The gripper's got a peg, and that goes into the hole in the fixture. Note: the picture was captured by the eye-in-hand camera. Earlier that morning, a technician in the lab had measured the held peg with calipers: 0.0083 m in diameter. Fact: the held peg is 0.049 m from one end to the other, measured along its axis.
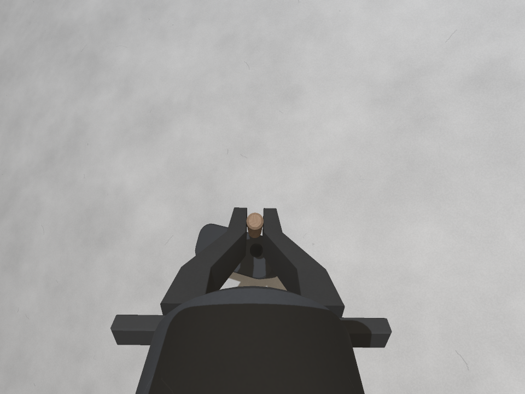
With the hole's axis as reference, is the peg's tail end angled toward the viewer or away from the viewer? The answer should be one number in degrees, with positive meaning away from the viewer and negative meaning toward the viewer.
-21
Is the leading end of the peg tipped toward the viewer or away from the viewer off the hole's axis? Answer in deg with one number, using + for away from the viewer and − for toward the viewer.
21
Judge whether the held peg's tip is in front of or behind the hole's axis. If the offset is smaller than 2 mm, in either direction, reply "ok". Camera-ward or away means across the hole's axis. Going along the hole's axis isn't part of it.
Behind
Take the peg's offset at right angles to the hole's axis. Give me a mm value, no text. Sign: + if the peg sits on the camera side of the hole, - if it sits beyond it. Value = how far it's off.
-2.8
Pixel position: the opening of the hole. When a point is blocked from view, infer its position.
(256, 250)
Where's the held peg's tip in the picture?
(254, 231)
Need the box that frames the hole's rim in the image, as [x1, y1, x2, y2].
[249, 243, 262, 257]
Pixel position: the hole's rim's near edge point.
(262, 251)
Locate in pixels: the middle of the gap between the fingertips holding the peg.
(255, 219)
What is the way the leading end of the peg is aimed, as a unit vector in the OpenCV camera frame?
[-0.03, 0.21, 0.98]
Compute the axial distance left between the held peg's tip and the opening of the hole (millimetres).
2.3
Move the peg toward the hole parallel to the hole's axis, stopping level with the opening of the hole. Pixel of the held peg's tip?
(256, 232)
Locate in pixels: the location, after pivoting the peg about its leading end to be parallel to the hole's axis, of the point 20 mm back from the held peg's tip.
(242, 227)
